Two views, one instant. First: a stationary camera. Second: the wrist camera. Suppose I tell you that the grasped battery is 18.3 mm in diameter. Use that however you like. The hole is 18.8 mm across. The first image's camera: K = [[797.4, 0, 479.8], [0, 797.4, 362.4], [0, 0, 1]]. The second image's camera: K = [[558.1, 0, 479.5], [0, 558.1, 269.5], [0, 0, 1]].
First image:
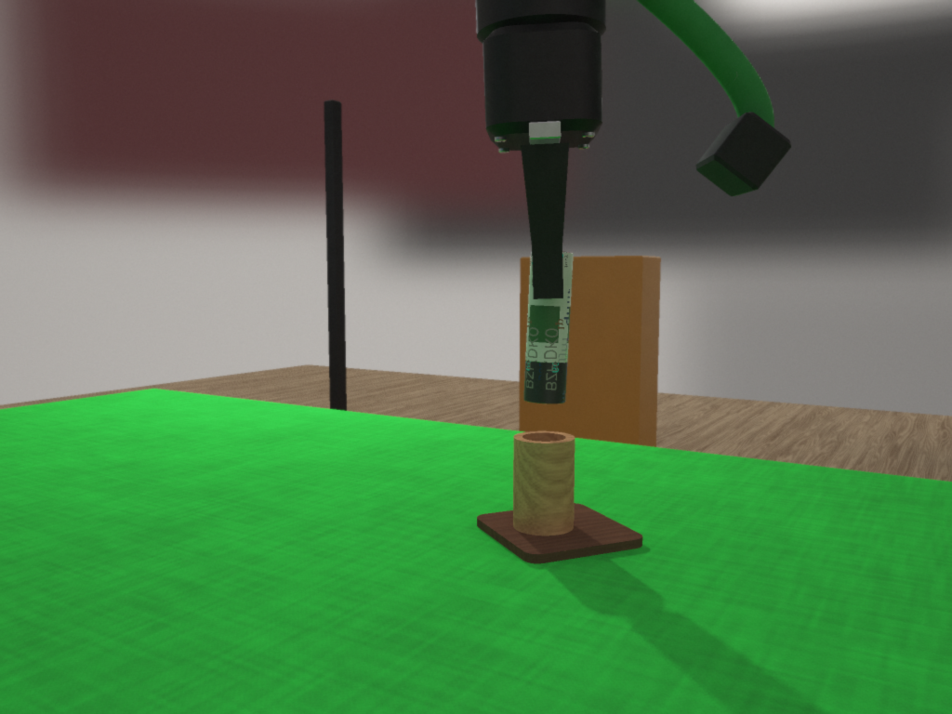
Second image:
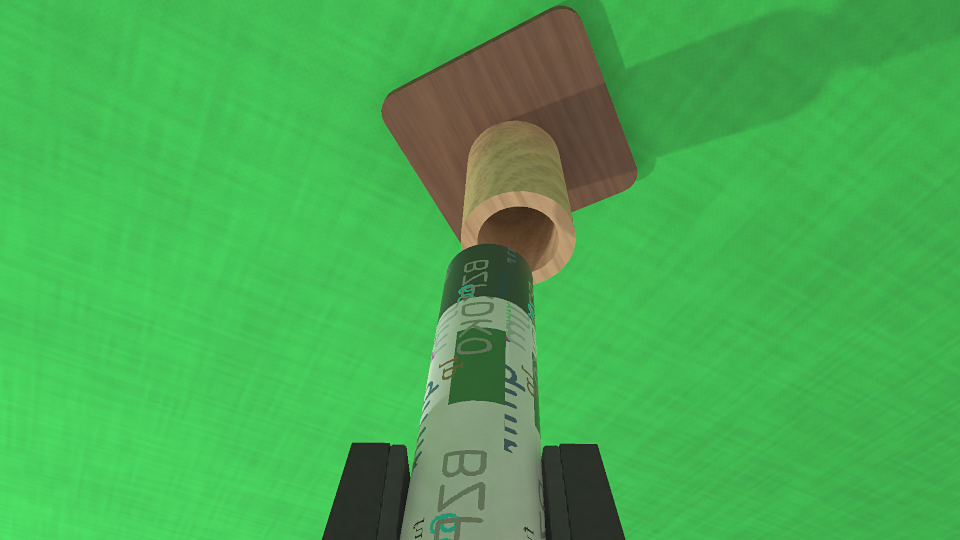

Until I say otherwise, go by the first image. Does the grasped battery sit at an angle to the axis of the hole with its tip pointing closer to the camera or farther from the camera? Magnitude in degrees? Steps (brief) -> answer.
If it were straight, the grasped battery would be seen about 81° from end-on
It's seen about 83° from end-on
Its tail end leans 83 - 81 = 2° farther from the camera, so its tip points closer to the camera
=> Closer, 2°

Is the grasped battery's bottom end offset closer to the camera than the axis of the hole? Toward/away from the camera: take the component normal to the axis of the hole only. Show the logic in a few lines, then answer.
The first image: tip at (544, 401), hole at (544, 436)
The second image: tip at (489, 279), hole at (518, 241)
Let g be the gap along the axis, d the offset away from the first image's camera, and s the offset to the right in the first image
s ≈ 0.0 mm
In the first image it looks 15.5 mm out along the axis: 0.98 g + 0.2 d = 15.5
In the second image it looks -6.5 mm across the axis (right is positive): -0.99 d + 0.11 s = -6.5
Solving: g = 14.5 mm, d = 6.6 mm
=> No

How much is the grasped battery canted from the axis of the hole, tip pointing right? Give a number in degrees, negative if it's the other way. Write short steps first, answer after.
Tip at (544, 401)
30 mm back along its center line: (547, 333)
If it were straight, that would be at (545, 333)
The difference has a component of 2.8 px right
At about 2.31 px/mm, that's 2.8 / 2.31 = 1.2 mm
Its tail end leans asin(1.2 / 30) = 2° that way, so its tip points left
=> -2
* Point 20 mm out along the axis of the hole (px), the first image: (544, 391)
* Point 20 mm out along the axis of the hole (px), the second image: (521, 297)
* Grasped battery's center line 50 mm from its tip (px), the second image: (476, 492)
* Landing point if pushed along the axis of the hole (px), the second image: (489, 241)
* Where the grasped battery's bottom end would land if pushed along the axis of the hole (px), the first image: (544, 434)
